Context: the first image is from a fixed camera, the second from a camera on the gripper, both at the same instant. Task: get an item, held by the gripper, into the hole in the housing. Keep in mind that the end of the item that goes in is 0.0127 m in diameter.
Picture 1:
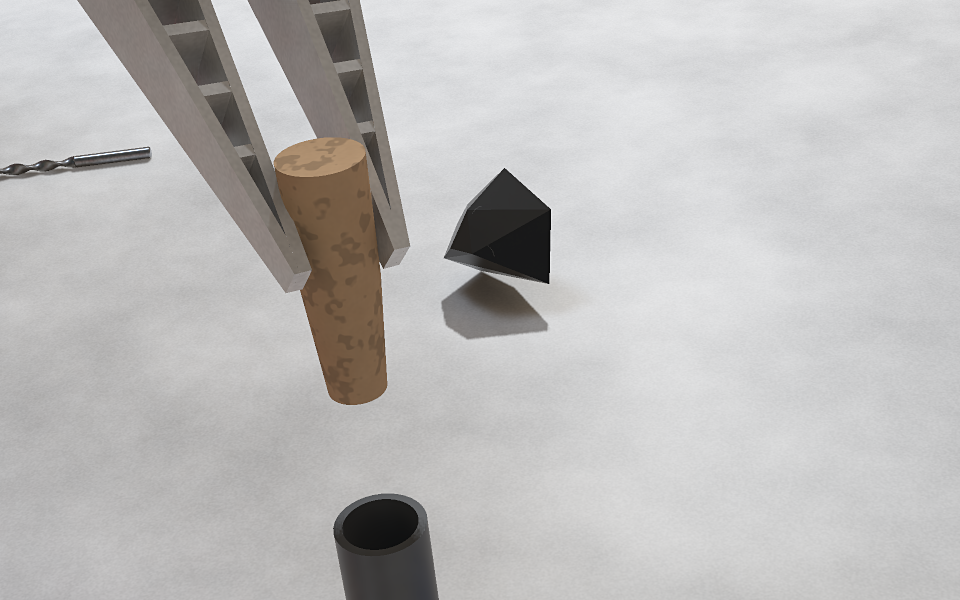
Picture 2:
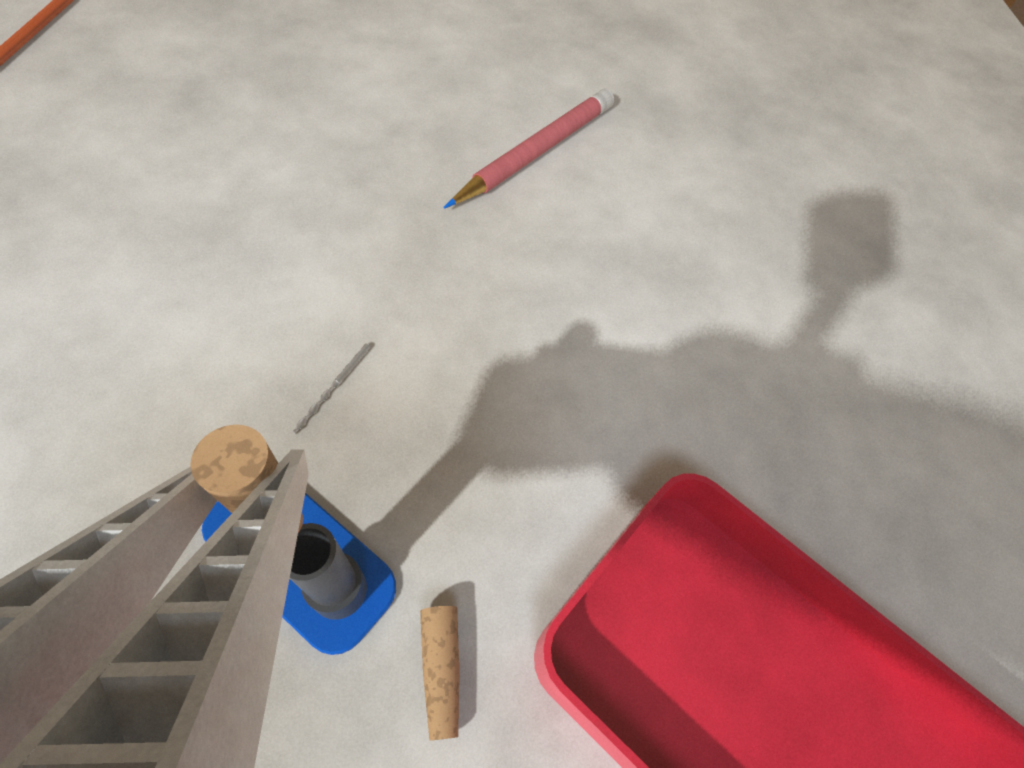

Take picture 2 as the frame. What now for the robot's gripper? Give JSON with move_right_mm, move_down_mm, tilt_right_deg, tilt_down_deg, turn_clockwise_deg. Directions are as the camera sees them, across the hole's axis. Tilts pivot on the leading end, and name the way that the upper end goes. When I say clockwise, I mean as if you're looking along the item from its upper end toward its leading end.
{"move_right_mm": 0.0, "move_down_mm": 0.0, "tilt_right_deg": 0, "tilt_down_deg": 0, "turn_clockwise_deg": 0}
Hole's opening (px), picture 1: [380, 523]
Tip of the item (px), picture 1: [357, 387]
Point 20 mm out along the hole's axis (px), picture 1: [364, 430]
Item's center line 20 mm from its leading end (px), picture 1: [340, 280]
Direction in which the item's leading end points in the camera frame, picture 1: [0.09, 0.86, 0.51]
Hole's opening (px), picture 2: [306, 551]
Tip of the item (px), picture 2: [282, 522]
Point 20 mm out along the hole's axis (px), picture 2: [290, 531]
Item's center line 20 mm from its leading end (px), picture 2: [260, 495]
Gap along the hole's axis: 28.6 mm
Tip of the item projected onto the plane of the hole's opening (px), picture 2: [306, 551]
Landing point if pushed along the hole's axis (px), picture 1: [380, 523]
